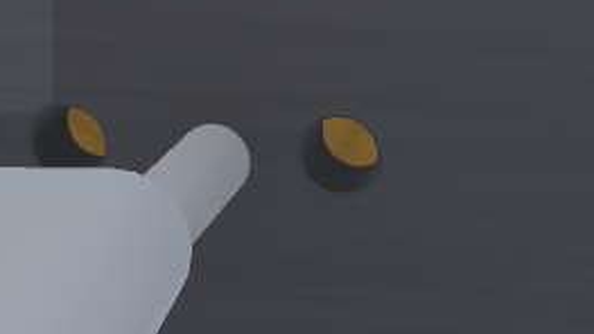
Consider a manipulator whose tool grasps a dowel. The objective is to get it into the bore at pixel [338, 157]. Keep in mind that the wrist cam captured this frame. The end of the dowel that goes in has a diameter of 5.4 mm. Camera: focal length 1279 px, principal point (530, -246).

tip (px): (213, 161)
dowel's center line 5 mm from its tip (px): (187, 188)
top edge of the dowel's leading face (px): (212, 124)
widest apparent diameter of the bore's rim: 77 px
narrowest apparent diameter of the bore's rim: 74 px
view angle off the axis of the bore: 24 degrees
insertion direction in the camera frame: [0.10, -0.04, 0.99]
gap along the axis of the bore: 2 mm
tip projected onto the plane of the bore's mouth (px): (221, 152)
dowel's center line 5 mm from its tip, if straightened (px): (187, 187)

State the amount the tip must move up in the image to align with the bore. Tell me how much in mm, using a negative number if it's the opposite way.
0
